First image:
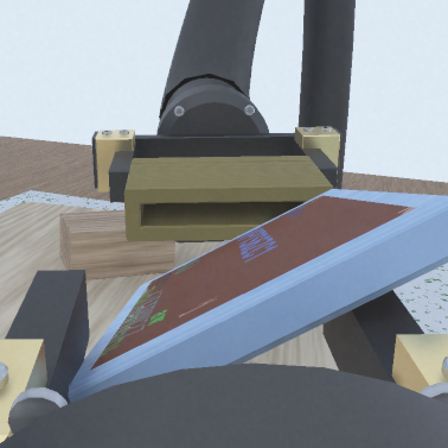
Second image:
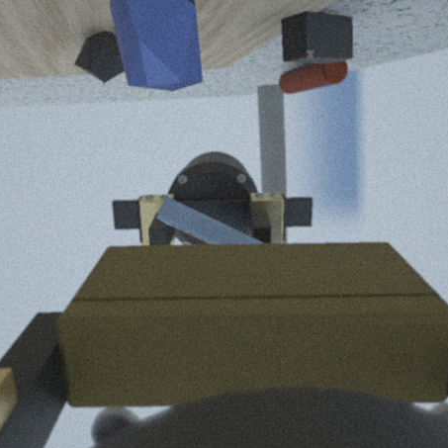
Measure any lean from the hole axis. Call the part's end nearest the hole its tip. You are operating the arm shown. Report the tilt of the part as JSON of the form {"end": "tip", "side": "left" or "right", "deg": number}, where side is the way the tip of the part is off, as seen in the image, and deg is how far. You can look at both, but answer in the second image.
{"end": "tip", "side": "right", "deg": 6}
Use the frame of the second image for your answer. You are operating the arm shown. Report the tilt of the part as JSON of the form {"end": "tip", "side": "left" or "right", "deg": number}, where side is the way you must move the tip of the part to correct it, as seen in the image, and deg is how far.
{"end": "tip", "side": "left", "deg": 6}
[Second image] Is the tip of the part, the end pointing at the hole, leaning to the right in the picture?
Yes
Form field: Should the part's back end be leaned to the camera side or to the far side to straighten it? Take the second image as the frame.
The back end should be leaned 18° to the camera side.
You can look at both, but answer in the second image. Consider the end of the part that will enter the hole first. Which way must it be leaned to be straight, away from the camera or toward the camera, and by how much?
Away from the camera, 18°
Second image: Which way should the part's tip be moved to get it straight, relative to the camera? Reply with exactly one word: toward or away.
away
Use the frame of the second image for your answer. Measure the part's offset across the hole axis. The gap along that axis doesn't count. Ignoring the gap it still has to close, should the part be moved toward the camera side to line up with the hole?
Yes
